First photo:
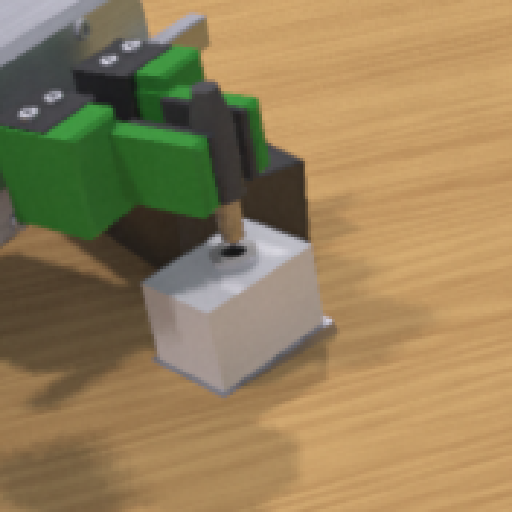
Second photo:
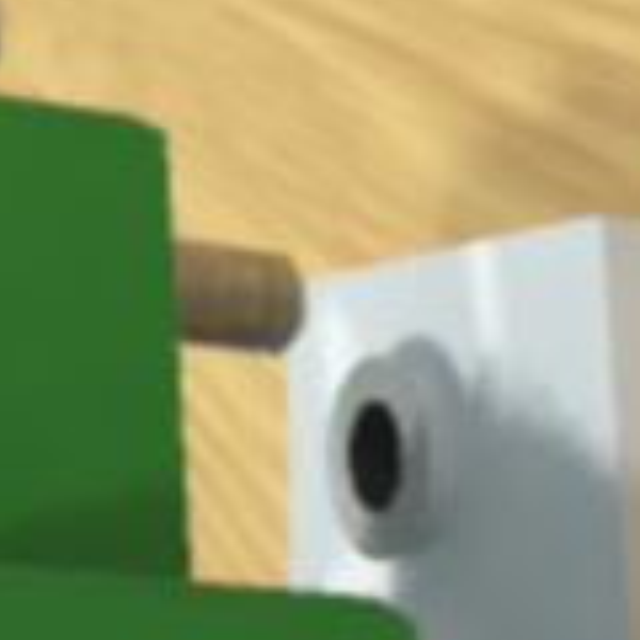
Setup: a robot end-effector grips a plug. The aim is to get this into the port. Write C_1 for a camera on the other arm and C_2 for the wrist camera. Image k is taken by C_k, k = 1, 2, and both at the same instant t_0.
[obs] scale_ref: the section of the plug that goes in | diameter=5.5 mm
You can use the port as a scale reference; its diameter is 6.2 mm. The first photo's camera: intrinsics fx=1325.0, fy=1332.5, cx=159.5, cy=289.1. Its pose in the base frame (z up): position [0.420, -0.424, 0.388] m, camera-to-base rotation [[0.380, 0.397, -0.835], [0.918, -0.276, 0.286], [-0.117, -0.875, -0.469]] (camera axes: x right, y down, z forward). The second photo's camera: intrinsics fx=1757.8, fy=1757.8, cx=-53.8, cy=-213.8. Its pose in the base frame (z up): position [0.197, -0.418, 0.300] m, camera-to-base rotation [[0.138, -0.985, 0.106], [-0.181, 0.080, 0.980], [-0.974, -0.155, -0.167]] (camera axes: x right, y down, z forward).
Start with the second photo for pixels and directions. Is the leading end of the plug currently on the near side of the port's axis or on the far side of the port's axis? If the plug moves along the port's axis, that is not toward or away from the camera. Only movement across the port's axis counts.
near side
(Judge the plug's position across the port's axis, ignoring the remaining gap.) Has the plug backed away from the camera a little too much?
No
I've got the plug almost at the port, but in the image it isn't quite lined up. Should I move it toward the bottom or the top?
bottom
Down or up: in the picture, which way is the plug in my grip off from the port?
up
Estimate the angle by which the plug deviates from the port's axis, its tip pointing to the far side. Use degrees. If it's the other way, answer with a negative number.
0
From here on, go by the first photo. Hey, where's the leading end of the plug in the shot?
(233, 239)
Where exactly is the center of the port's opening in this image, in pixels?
(233, 251)
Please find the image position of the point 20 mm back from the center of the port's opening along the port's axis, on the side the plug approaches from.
(218, 172)
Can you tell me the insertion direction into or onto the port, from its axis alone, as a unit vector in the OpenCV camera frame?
[0.19, 0.83, 0.52]
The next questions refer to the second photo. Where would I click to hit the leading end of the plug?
(290, 305)
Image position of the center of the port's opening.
(375, 455)
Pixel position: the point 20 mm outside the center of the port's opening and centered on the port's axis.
(46, 420)
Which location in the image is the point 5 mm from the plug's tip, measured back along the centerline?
(207, 294)
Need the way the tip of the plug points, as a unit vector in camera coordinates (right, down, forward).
[0.95, 0.19, 0.26]
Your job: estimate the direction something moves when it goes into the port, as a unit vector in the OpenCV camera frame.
[0.95, 0.19, 0.26]
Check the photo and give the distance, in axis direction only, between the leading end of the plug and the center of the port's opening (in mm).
7.9
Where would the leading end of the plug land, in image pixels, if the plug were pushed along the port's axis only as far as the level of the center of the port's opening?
(416, 321)
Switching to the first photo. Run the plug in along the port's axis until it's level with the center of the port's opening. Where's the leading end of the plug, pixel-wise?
(239, 269)
